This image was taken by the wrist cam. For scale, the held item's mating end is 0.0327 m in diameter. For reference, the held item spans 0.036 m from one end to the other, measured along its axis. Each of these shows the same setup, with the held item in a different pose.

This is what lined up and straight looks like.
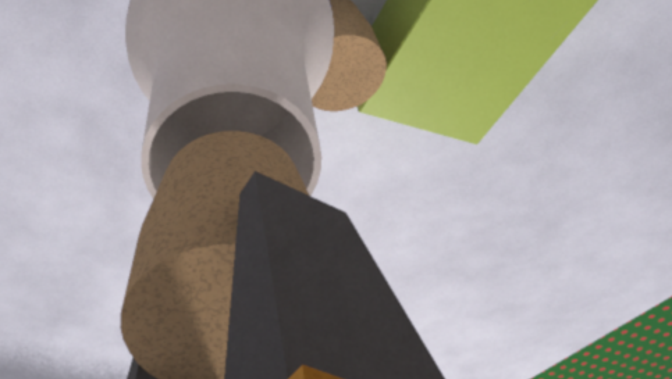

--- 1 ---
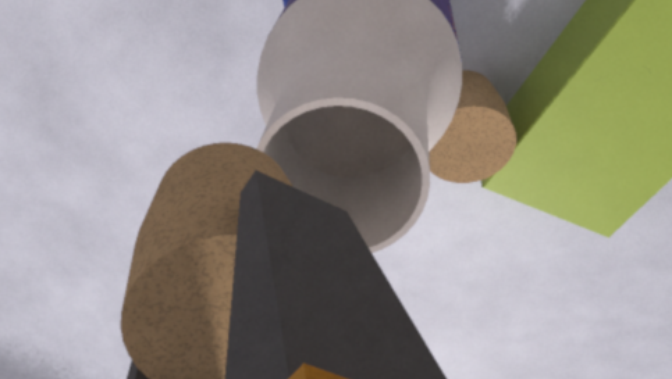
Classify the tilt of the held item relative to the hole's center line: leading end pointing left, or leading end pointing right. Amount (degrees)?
15.3° left

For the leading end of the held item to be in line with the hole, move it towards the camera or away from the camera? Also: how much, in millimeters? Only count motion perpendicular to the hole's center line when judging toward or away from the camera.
5.0 mm towards

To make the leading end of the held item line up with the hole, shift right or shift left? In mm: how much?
20.3 mm right

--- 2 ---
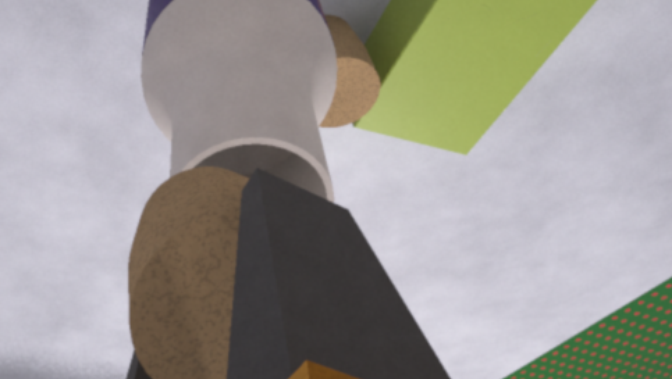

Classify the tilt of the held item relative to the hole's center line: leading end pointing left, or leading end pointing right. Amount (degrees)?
10.3° left

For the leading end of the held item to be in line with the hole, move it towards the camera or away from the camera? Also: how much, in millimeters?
5.5 mm away

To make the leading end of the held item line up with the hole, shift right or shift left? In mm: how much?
10.0 mm right

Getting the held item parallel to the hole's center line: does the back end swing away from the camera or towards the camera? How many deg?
18.4° away

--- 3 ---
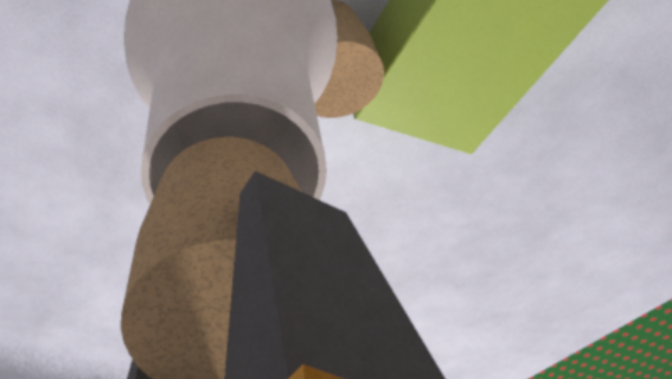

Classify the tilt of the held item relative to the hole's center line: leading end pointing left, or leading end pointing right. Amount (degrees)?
1.5° left

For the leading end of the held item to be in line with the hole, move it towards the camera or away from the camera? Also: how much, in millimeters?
1.9 mm towards

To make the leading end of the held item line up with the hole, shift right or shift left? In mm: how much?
1.4 mm right

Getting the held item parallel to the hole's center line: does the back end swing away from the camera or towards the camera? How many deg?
2.8° away

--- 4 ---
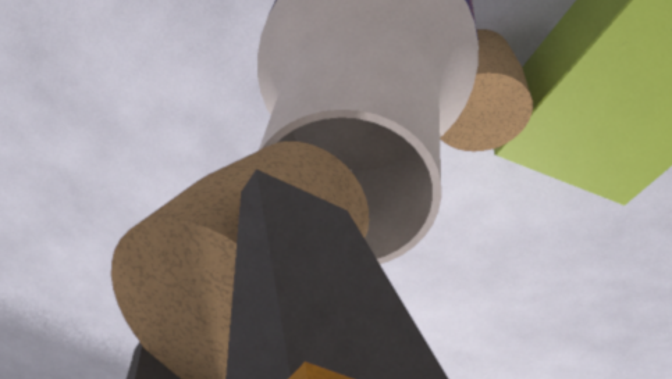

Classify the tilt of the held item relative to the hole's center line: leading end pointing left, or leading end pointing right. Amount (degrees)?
17.8° right

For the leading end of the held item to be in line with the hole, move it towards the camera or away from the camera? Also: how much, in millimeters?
1.0 mm towards

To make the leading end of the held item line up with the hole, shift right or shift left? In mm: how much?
7.0 mm right

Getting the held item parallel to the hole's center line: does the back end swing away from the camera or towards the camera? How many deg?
1.1° away

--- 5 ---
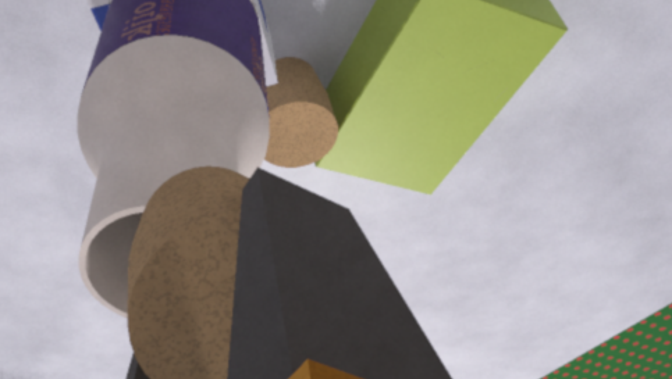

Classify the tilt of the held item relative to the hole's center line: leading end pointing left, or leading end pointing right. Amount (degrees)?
8.3° left

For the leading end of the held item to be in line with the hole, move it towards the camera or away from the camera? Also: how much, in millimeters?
18.0 mm away

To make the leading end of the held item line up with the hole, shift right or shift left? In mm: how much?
9.2 mm left

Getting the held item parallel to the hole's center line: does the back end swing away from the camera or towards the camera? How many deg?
18.3° away

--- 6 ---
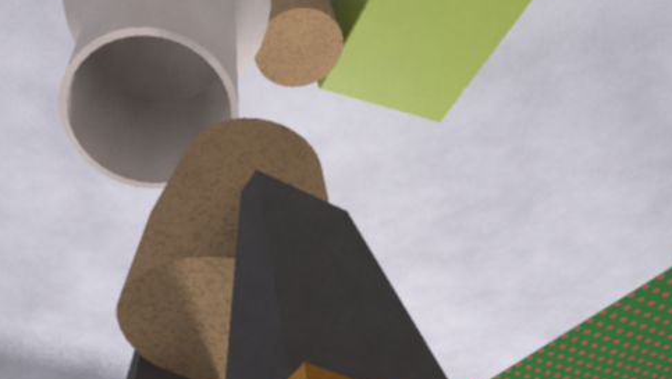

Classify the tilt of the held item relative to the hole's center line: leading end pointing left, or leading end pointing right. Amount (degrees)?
7.0° right

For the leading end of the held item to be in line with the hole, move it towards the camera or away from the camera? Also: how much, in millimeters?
1.8 mm towards

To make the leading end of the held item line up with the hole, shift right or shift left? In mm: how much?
20.5 mm left

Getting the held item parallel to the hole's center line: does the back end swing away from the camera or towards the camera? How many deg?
8.0° towards

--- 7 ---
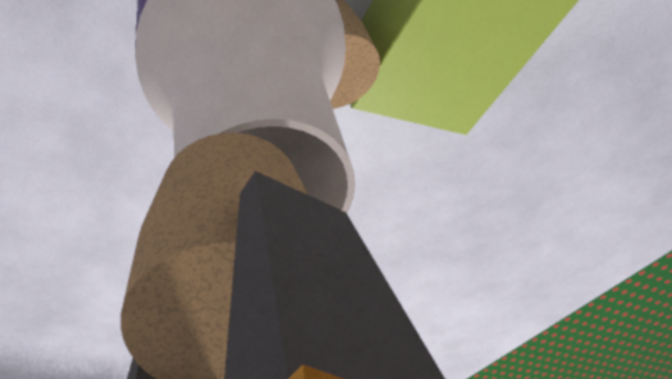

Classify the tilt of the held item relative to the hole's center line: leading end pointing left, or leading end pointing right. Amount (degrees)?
3.1° right

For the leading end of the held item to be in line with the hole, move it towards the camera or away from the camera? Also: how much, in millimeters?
5.1 mm away

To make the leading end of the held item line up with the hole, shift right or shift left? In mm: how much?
6.7 mm right

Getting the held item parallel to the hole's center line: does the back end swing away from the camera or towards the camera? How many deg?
3.5° away
